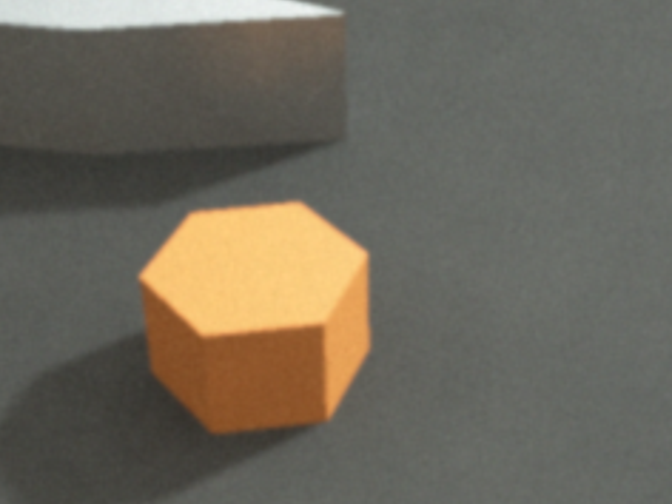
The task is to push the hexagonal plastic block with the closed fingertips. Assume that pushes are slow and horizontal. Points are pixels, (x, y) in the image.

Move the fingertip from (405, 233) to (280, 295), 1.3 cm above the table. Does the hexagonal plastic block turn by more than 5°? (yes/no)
no
